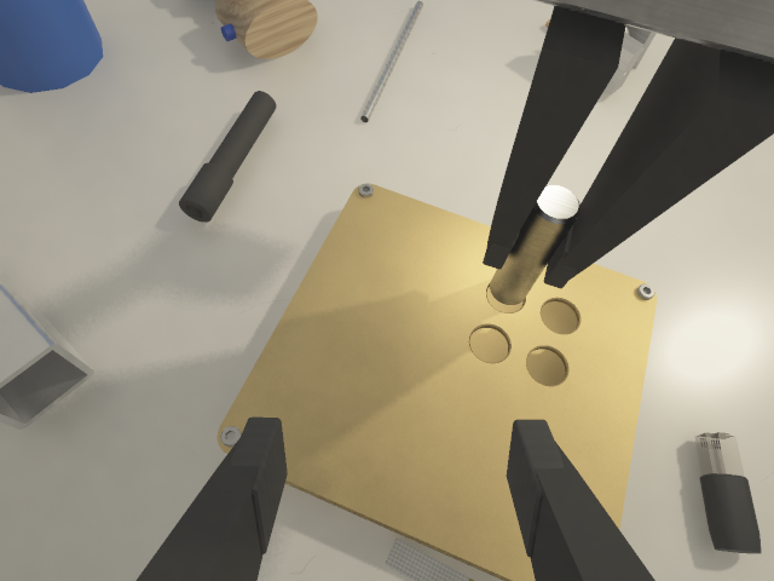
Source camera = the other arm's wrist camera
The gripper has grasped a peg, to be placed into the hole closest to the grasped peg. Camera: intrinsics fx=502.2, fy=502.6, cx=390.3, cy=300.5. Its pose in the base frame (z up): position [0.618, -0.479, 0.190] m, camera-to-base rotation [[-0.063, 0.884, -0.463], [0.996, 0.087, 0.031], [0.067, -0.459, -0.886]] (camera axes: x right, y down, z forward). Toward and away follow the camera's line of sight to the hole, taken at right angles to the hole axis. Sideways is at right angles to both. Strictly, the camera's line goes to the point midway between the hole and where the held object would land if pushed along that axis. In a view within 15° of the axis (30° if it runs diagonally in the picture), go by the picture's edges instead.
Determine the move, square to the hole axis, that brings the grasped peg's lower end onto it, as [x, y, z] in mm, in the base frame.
[1.8, -0.3, 0.0]

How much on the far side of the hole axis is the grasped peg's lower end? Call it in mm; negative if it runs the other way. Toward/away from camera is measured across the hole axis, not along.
2

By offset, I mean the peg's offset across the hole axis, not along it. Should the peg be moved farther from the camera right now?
No

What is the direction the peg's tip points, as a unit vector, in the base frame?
[0.00, 0.00, -1.00]

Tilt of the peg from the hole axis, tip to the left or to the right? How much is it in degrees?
0 deg

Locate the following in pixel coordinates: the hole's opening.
(506, 295)

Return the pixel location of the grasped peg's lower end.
(507, 289)

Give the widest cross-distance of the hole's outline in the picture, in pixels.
39 px

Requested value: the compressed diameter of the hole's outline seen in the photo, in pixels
32 px

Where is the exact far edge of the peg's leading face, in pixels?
(514, 278)

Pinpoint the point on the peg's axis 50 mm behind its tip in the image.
(550, 214)

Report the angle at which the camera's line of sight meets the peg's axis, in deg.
33 deg

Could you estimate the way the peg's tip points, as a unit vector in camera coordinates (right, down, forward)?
[-0.07, 0.46, 0.89]

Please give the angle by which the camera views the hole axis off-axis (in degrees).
33 deg

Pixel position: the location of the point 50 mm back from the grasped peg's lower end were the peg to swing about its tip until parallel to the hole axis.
(550, 214)

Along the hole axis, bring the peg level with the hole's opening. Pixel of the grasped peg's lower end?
(506, 291)
